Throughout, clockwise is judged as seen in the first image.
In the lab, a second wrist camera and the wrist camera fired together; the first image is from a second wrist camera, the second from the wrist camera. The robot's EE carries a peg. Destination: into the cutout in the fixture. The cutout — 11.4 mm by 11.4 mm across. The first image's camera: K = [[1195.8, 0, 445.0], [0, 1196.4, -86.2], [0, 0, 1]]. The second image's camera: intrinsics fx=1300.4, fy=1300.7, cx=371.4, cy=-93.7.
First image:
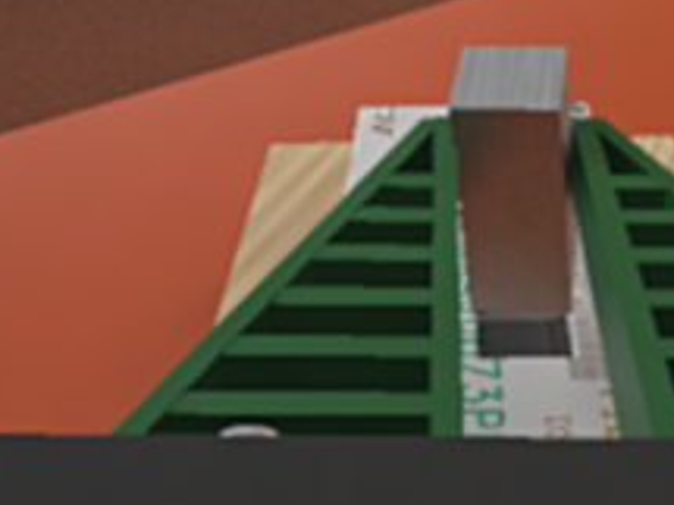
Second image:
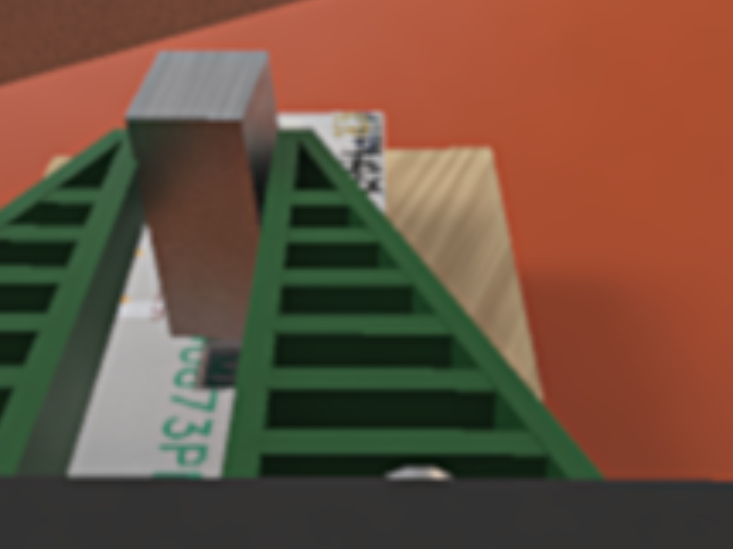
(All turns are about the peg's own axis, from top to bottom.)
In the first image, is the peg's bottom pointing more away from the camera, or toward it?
Away
